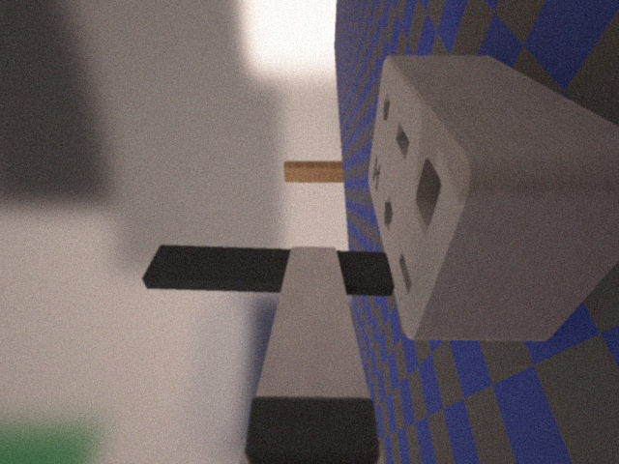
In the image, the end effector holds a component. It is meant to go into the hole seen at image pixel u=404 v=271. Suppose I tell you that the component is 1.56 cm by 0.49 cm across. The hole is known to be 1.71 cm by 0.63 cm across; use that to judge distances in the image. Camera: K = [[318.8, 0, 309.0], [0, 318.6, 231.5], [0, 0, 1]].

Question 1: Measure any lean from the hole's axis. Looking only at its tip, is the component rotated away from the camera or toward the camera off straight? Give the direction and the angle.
Away from the camera, 1.7°

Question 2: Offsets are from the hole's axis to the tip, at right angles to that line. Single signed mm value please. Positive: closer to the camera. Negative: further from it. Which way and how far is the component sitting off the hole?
13.3
